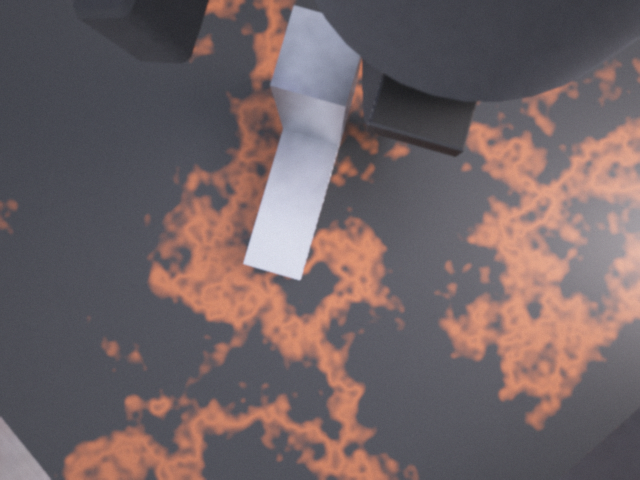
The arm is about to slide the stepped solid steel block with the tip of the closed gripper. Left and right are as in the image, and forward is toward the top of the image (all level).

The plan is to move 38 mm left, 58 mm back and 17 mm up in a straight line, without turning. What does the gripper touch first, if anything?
The stepped solid steel block
